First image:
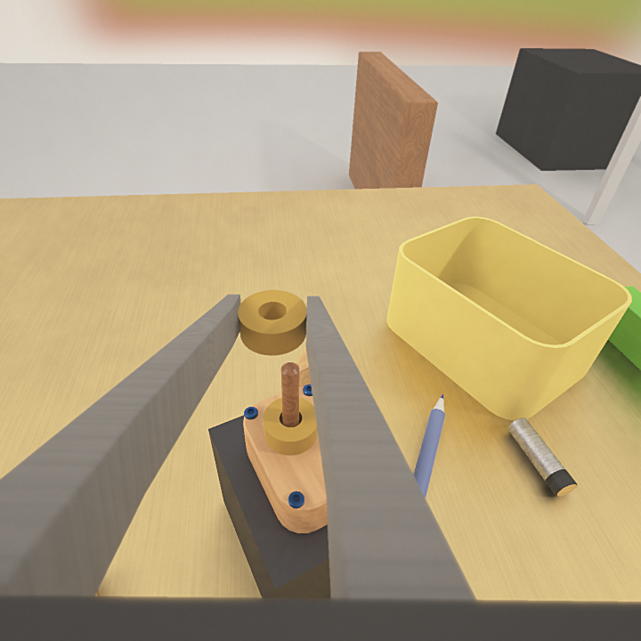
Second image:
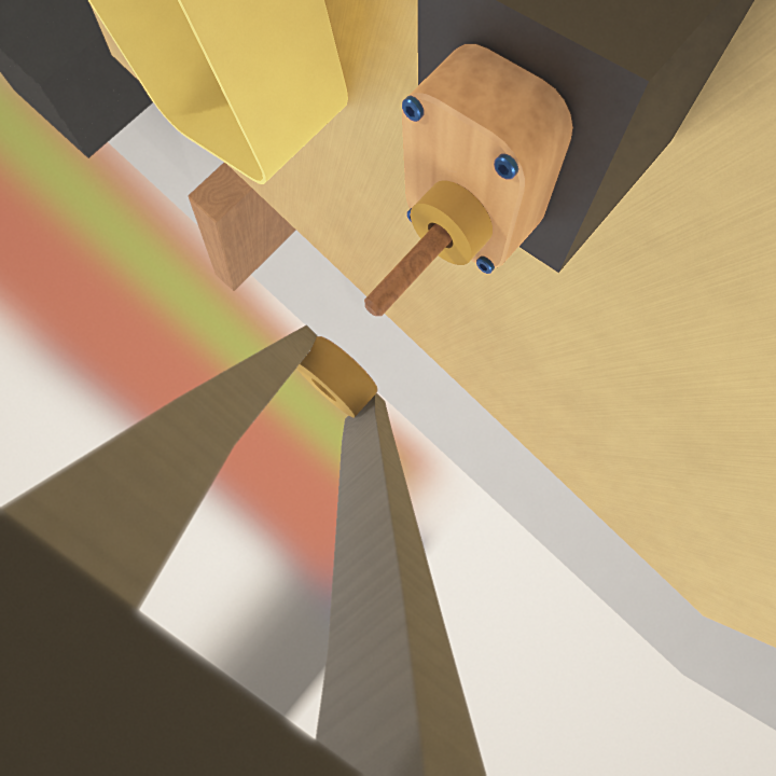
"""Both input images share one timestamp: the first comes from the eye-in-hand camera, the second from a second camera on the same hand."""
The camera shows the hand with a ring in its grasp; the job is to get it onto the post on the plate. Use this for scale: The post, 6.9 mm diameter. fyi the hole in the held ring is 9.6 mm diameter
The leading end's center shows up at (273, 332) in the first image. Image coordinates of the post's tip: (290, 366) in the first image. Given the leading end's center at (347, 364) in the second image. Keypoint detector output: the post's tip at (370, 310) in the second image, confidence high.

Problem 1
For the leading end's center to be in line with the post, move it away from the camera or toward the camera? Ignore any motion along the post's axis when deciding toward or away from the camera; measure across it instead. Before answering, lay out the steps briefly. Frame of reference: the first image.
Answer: The first image: leading end at (273, 332), post at (290, 366)
The second image: leading end at (347, 364), post at (370, 310)
Let g be the gap along the axis, d the offset away from the first image's camera, and s the offset to the right in the first image
s ≈ -5.7 mm
In the first image it looks 11.9 mm out along the axis: 0.68 g + 0.73 d + 0.02 s = 11.9
In the second image it looks 15.3 mm out along the axis: 0.96 g + 0.28 d - 0.01 s = 15.3
Solving: g = 15.2 mm, d = 2.3 mm
Answer: Toward
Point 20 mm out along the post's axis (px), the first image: (289, 326)
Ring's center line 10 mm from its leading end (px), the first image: (272, 310)
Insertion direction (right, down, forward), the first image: [-0.03, 0.75, 0.66]
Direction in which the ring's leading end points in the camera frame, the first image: [-0.03, 0.75, 0.66]
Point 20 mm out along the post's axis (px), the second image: (322, 361)
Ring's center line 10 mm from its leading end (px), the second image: (324, 389)
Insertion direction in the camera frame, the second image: [0.65, -0.73, 0.19]
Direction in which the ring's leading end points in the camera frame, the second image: [0.65, -0.73, 0.19]
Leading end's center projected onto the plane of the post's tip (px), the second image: (383, 325)
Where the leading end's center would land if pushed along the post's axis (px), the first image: (274, 362)
